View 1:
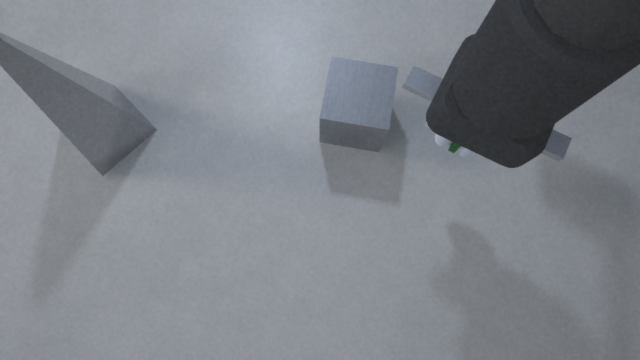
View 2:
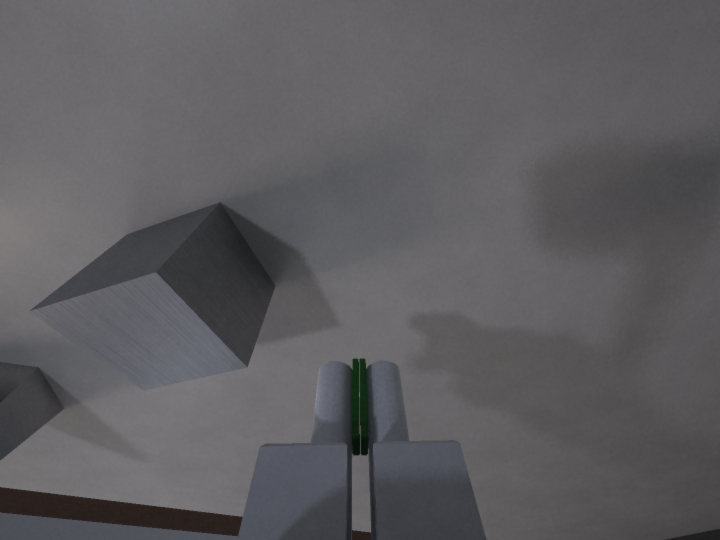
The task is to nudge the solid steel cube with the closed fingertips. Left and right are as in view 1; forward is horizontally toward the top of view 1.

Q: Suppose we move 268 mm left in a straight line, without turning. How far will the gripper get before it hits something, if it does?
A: About 226 mm
